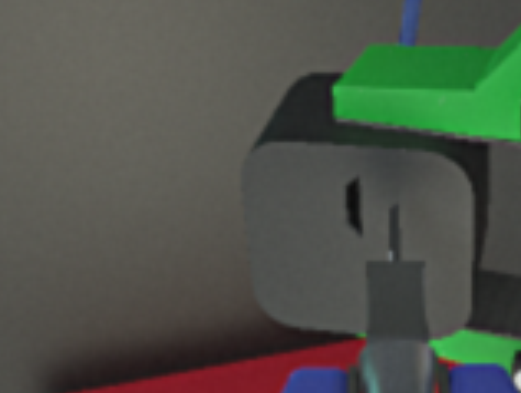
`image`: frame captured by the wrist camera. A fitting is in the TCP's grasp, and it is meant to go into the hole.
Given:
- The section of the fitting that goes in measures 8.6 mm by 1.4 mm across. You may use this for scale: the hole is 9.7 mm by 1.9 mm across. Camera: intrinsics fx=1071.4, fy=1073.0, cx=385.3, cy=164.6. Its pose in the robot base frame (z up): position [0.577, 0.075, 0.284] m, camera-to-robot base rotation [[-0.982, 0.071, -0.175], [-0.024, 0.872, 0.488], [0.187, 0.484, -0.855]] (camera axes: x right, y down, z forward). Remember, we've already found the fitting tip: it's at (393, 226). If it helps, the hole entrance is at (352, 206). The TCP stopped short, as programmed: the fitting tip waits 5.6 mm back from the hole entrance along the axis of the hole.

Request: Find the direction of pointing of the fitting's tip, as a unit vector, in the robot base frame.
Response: [-0.18, -0.01, -0.98]
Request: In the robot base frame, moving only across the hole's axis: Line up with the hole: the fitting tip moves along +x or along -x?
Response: +x
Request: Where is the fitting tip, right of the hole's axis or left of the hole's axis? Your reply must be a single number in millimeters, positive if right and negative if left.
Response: 6.8
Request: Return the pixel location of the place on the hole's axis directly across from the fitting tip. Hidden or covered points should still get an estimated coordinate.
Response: (344, 226)
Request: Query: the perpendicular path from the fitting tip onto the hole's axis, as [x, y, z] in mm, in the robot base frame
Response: [6.9, 1.2, -2.7]
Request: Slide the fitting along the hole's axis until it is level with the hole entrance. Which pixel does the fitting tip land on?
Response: (400, 206)
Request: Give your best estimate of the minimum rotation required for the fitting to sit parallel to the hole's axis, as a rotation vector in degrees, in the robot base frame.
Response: [0, 11, 0]
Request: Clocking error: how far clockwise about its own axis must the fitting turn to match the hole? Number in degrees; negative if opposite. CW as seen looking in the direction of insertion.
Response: -1.1
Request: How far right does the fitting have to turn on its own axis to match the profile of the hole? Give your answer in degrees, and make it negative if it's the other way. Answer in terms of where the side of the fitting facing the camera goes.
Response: -1.1
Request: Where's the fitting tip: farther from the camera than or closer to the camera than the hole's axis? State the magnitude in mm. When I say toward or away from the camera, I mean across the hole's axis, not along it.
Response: 3.2 mm closer
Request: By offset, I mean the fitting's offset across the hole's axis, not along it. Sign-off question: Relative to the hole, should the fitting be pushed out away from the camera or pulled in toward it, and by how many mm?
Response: Out away from the camera, 3.2 mm
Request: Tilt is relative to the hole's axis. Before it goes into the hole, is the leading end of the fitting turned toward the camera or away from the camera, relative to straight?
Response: away
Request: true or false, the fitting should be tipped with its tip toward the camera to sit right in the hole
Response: true
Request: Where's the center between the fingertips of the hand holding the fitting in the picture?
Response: (398, 385)
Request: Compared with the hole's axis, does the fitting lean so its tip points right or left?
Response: Left
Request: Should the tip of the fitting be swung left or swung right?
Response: It should be swung right.
